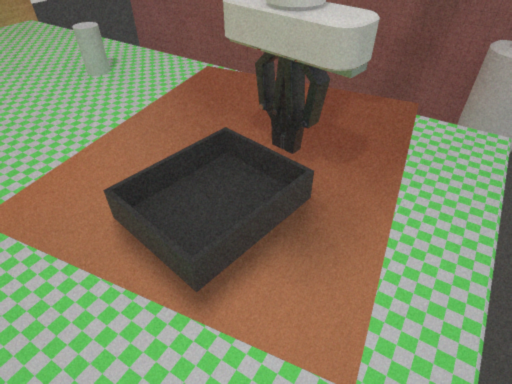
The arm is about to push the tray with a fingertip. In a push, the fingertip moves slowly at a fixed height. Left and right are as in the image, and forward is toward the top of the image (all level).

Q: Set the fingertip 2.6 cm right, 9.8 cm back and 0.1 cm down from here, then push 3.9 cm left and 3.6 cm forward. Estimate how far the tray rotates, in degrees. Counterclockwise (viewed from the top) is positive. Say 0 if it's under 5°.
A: 13
